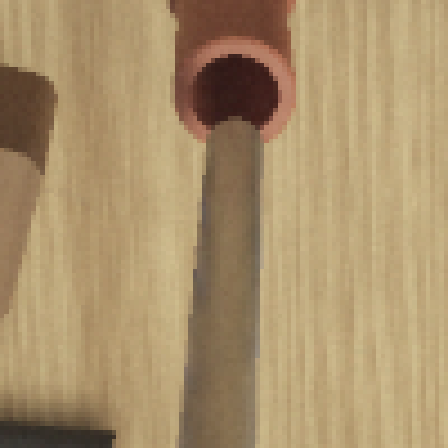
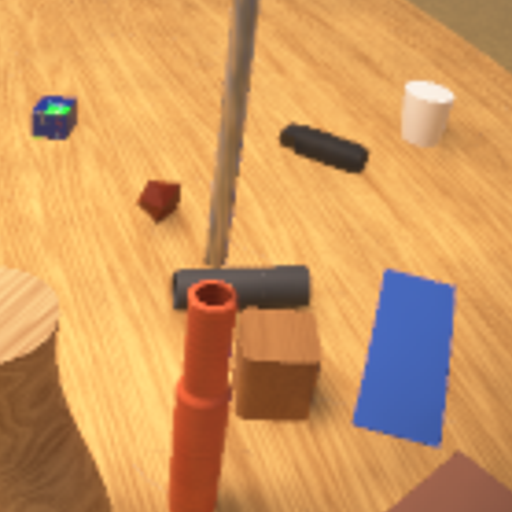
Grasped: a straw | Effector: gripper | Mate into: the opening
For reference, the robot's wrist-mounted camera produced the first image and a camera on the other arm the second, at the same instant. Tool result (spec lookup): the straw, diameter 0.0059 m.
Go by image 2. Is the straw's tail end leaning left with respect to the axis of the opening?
no
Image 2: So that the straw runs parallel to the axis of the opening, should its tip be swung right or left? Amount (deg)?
right, 2°
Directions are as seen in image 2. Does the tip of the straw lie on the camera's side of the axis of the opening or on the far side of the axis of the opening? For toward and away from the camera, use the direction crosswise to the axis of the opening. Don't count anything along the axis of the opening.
far side
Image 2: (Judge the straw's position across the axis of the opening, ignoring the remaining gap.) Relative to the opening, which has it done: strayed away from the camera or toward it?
away
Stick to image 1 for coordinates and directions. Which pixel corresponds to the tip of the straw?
(234, 145)
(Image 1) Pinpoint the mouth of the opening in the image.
(234, 96)
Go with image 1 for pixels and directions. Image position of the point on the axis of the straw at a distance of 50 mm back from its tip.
(218, 418)
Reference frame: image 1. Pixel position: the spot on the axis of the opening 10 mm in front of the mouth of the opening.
(235, 134)
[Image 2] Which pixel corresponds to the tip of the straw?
(214, 261)
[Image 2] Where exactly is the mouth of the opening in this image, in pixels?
(213, 294)
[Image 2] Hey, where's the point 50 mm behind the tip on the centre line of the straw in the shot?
(237, 77)
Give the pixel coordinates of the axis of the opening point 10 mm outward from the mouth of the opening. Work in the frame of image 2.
(216, 263)
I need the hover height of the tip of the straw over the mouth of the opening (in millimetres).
9.5 mm
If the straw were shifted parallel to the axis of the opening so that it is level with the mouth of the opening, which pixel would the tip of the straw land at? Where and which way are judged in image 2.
(212, 291)
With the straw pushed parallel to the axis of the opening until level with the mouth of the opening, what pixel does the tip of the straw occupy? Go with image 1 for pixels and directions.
(233, 108)
